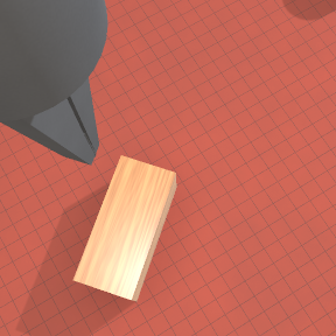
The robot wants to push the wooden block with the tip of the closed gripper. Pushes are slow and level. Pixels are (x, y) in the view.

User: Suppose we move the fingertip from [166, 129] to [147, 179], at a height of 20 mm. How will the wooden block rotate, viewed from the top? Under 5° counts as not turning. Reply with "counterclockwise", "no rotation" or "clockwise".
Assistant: no rotation
